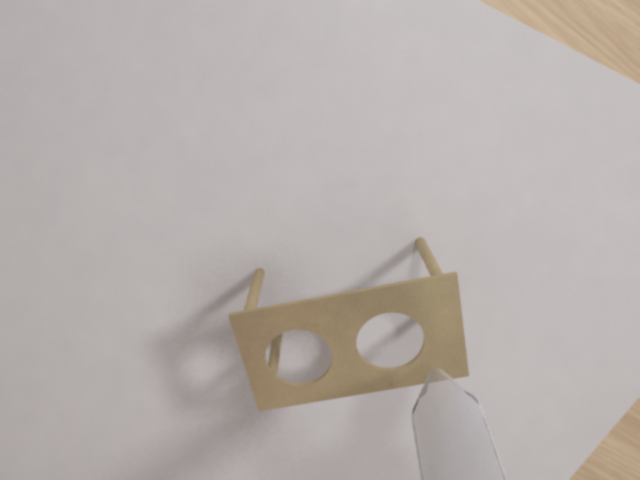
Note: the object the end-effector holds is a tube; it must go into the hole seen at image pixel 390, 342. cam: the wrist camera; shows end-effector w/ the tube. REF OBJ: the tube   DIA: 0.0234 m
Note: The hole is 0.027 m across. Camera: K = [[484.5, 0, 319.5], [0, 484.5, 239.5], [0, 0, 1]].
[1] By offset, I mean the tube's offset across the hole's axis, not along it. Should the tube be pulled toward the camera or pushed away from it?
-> pulled

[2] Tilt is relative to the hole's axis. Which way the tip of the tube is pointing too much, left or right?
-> It points too much to the right.

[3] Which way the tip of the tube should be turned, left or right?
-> It should be turned to the left.

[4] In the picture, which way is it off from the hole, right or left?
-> right

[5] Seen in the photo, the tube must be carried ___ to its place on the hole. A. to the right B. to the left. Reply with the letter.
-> B

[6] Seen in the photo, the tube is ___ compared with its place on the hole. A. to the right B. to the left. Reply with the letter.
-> A
